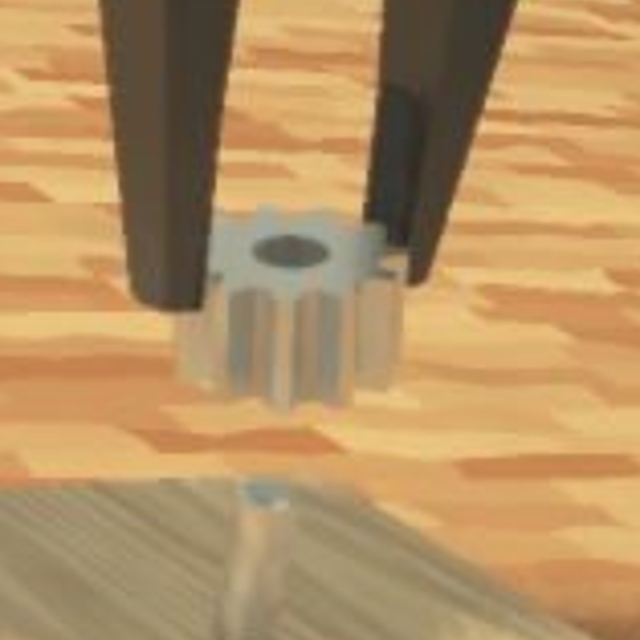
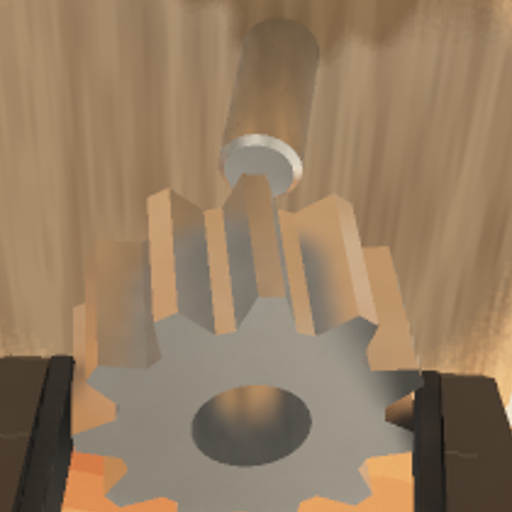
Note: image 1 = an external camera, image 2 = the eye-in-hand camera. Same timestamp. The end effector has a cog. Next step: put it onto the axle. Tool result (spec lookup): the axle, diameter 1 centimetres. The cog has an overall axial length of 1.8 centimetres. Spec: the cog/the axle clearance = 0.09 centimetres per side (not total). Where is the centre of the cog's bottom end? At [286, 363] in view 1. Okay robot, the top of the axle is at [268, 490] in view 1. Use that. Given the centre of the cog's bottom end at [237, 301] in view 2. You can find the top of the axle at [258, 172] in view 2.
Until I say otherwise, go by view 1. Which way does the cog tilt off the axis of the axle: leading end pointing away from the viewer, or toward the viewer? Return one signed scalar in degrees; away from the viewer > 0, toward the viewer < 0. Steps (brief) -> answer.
If it were straight, the cog would be seen about 74° from end-on
It's seen about 64° from end-on
Its rear end leans 74 - 64 = 10° toward the viewer, so its leading end points away from the viewer
Answer: +10
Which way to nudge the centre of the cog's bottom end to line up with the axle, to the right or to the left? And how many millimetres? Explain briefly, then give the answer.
Leading end at [286, 363], axle at [268, 490]
Gap along the axis ≈ 20.0 mm
Pushed straight on, it lands at [264, 488]
Its miss has a component of 4.8 px to the left
Scale that way ≈ 6.47 px/mm
Offset = 4.8 / 6.47 = 0.7 mm
Answer: right, 0.7 mm
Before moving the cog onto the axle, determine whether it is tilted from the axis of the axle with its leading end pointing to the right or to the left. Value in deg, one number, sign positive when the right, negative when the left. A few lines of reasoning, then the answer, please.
Leading end at [286, 363]
10 mm back along its center line: [289, 302]
If it were straight, that would be at [298, 299]
The difference has a component of 8.4 px to the left
At about 6.65 px/mm, that's 8.4 / 6.65 = 1.3 mm
Its rear end leans asin(1.3 / 10) = 7° that way, so its leading end points to the right
Answer: +7
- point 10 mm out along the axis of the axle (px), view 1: [280, 428]
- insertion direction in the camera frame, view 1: [-0.16, 0.86, 0.49]
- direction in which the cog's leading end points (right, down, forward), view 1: [-0.02, 0.78, 0.63]
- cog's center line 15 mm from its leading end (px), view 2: [249, 404]
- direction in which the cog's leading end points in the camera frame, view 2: [-0.11, -0.66, 0.74]
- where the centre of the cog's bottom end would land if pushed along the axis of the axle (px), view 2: [259, 179]
